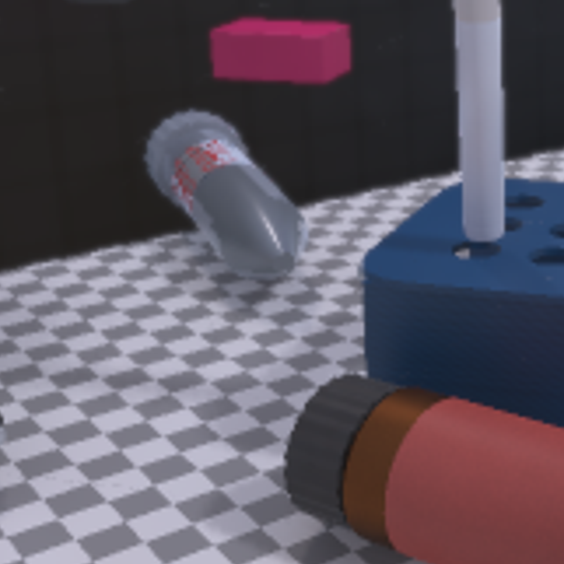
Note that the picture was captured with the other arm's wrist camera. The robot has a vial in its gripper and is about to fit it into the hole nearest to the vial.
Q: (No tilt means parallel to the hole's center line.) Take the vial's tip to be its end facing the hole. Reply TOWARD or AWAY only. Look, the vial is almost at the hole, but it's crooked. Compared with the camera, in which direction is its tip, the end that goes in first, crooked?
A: AWAY
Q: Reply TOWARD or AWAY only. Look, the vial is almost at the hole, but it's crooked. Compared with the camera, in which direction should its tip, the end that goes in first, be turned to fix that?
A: TOWARD
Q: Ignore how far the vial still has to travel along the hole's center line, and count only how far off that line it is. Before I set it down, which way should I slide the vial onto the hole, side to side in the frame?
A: Left
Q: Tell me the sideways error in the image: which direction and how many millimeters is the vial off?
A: Right, 1.7 mm
